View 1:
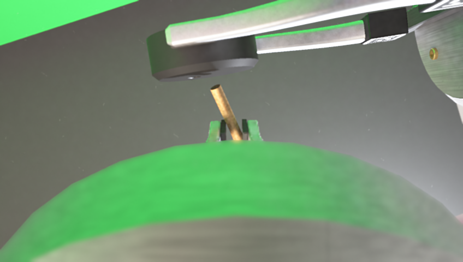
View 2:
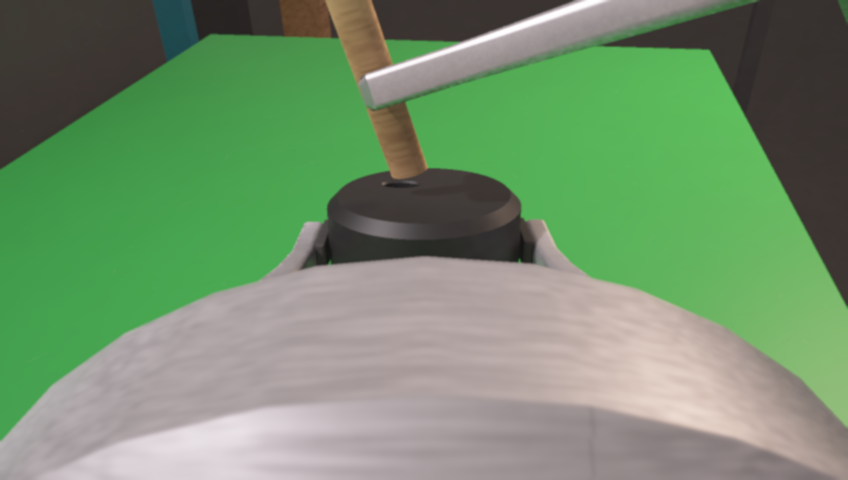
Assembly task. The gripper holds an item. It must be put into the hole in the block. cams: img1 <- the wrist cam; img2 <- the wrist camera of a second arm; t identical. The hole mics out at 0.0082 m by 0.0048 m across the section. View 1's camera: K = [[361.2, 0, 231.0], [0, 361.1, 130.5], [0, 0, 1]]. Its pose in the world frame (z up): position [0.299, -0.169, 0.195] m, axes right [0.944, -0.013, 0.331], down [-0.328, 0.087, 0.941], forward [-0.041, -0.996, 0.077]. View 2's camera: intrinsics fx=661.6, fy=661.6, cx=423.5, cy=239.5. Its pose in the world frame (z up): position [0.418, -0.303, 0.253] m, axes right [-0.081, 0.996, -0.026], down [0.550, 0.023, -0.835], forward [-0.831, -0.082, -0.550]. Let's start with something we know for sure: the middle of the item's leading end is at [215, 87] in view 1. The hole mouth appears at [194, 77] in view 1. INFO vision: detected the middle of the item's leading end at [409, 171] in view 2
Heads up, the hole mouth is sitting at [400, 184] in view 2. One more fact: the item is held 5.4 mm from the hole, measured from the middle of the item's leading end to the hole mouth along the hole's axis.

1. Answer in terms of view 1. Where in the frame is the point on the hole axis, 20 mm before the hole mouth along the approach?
[201, 124]
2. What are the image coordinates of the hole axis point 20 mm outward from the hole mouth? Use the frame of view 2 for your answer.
[398, 96]
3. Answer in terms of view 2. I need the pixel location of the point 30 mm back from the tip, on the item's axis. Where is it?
[362, 39]
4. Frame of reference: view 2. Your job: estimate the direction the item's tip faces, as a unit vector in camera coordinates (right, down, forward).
[0.28, 0.77, 0.57]
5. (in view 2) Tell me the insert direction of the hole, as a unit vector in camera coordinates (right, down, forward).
[0.01, 0.92, 0.38]
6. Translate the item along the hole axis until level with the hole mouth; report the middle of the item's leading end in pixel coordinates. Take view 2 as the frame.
[410, 196]
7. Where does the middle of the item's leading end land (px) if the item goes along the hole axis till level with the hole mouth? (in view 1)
[213, 73]
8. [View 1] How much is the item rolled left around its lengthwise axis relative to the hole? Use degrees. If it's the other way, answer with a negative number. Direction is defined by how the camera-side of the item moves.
1
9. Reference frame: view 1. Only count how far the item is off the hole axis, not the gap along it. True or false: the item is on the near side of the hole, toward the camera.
True
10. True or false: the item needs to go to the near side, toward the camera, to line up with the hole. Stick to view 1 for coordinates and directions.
False
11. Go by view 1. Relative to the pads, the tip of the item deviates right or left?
left
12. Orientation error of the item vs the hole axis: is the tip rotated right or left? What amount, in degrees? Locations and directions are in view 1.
left, 16°
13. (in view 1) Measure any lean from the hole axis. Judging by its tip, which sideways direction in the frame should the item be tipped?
Right
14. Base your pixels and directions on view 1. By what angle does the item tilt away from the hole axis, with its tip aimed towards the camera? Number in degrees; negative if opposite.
14
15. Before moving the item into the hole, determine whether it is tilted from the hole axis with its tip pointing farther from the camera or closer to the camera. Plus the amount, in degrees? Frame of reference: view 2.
farther, 14°
